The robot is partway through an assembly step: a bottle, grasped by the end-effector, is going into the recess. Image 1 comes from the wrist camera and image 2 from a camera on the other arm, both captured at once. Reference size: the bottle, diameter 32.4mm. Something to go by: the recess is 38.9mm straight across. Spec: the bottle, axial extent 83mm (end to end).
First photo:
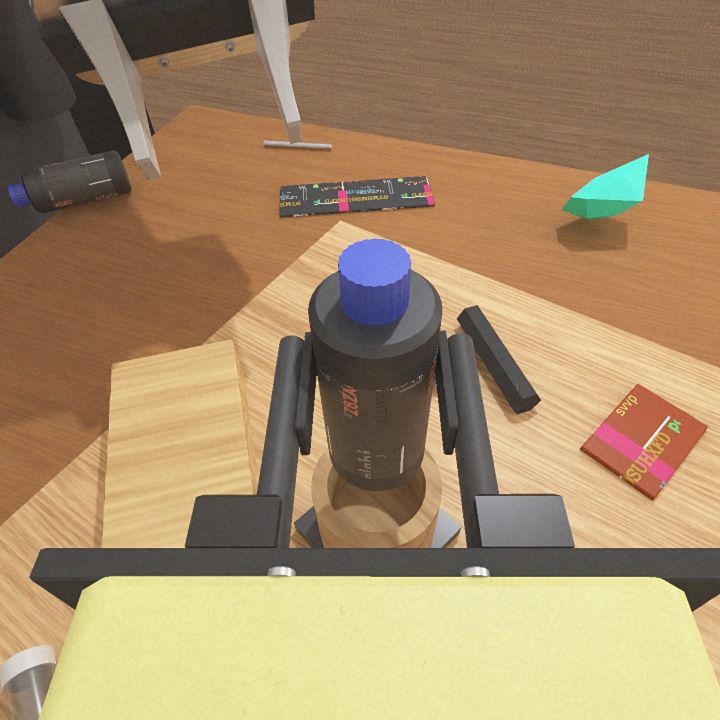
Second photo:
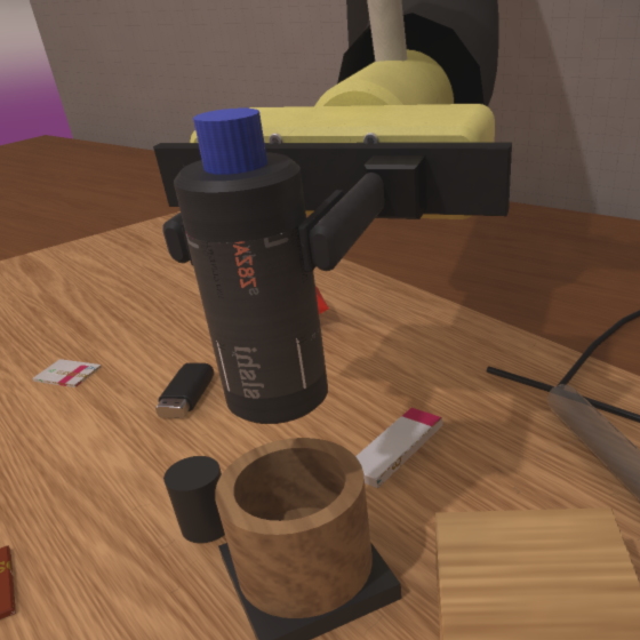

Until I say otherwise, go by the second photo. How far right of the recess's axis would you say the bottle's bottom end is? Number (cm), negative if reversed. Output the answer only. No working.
0.14

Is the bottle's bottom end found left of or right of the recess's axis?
Right

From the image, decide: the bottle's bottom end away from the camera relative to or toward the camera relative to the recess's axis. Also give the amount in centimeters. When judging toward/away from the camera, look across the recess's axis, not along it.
Away, 0.29 cm
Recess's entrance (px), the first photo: (376, 483)
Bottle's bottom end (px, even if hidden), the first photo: (376, 449)
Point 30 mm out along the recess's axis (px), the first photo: (375, 444)
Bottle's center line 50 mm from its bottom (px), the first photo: (375, 356)
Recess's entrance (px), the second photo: (289, 481)
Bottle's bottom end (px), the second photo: (278, 398)
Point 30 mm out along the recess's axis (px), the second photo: (276, 409)
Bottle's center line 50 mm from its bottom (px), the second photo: (250, 245)
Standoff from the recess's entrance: 3.21 cm
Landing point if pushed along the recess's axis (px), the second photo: (292, 475)
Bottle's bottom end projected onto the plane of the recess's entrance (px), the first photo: (377, 491)
